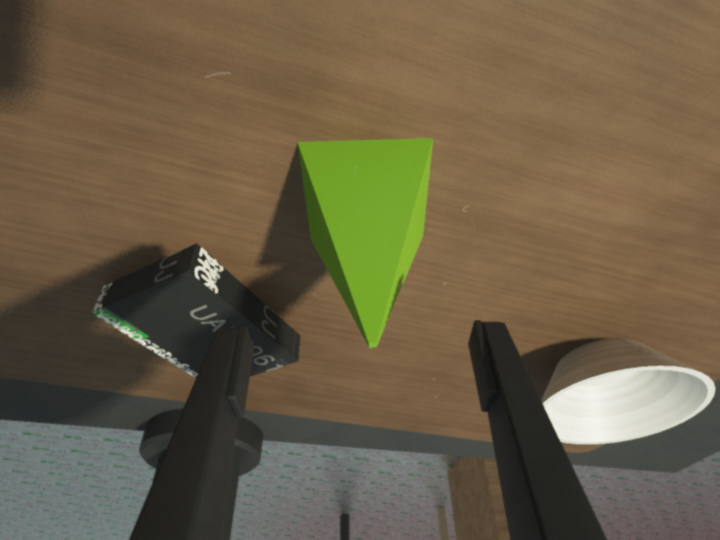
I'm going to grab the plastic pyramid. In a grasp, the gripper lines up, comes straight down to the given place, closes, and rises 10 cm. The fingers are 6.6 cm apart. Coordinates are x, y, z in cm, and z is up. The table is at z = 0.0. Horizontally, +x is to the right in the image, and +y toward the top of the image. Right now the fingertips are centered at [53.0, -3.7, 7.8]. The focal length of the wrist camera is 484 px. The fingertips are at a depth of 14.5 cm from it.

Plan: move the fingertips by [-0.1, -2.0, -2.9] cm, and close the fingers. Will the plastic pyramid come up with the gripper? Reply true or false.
true
